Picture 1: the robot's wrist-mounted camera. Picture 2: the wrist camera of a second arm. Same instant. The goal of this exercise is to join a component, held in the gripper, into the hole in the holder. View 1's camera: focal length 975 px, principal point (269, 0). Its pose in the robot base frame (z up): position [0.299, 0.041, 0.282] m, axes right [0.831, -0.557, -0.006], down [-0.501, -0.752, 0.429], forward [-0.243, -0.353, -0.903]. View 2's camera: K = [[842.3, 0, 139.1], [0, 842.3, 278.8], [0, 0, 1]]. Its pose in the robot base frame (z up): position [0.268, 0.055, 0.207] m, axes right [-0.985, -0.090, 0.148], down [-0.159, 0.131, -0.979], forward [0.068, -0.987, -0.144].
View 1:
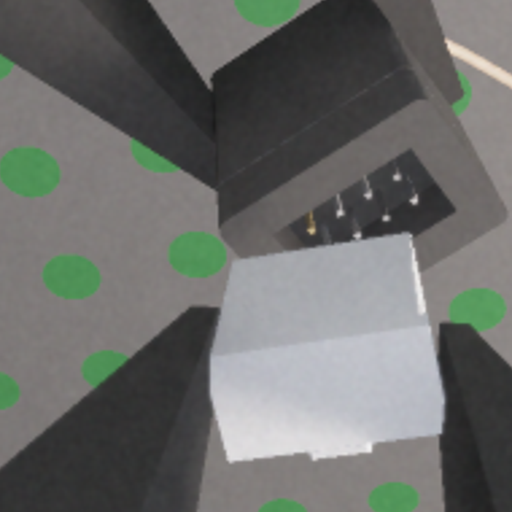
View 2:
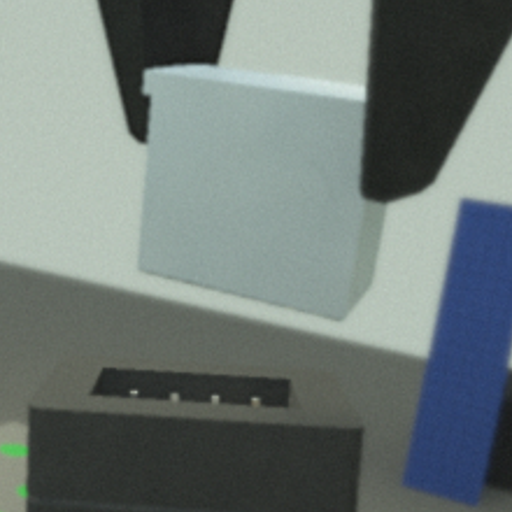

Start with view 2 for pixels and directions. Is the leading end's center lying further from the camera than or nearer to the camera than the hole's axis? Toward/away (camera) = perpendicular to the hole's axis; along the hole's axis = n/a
nearer

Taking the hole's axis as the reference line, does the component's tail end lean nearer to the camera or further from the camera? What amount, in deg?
nearer, 11 degrees

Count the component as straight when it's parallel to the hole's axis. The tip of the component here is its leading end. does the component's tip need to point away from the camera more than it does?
no

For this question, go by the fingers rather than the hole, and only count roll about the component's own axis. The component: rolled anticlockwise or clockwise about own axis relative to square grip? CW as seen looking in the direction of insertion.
anticlockwise

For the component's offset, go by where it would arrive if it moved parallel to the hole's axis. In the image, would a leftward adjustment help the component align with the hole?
Yes

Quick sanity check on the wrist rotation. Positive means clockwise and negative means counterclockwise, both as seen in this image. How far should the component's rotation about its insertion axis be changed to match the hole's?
-22°

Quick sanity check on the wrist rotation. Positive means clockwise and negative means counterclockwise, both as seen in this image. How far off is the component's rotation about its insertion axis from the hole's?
22°
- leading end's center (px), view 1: (330, 289)
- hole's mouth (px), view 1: (365, 222)
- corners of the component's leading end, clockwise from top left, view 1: (233, 259), (409, 231), (427, 319), (254, 344)
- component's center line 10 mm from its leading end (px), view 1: (328, 341)
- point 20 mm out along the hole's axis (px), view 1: (398, 335)
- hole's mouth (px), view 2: (195, 386)
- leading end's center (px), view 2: (254, 280)
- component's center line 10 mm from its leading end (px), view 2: (269, 177)
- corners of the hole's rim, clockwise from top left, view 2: (103, 367), (290, 379), (302, 409), (88, 395)
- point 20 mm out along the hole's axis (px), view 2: (206, 187)
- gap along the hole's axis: 11.5 mm
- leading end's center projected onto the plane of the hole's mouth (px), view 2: (247, 398)
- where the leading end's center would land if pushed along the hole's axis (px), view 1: (317, 228)
